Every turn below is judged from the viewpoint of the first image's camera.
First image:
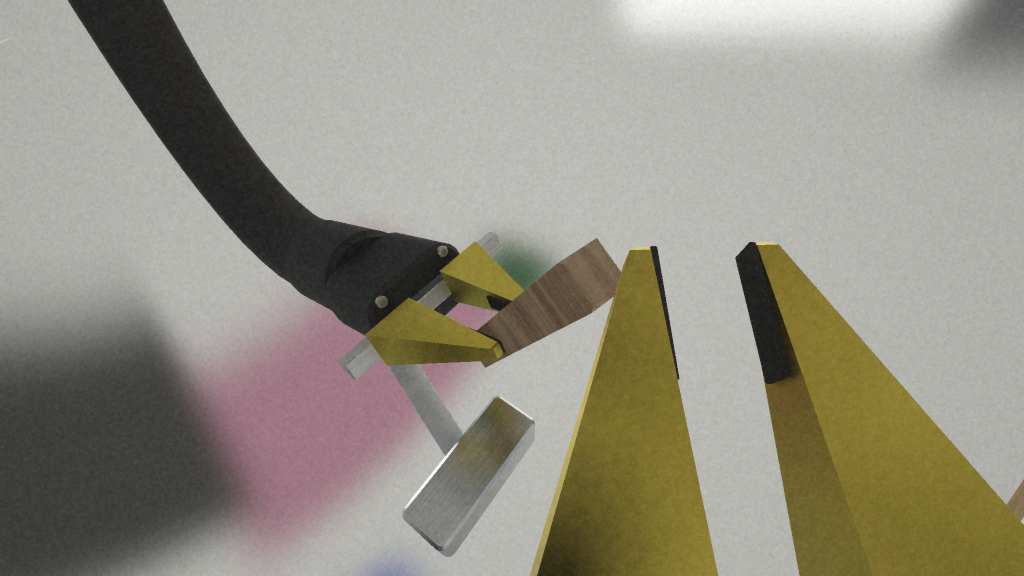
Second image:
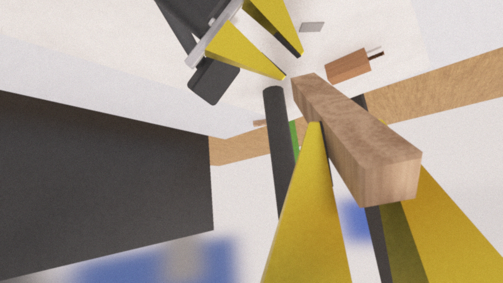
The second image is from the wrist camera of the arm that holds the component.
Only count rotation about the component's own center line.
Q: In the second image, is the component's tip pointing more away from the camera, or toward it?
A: away
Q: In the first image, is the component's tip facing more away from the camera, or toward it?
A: toward
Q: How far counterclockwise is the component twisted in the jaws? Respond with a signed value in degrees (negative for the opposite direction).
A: -10.6
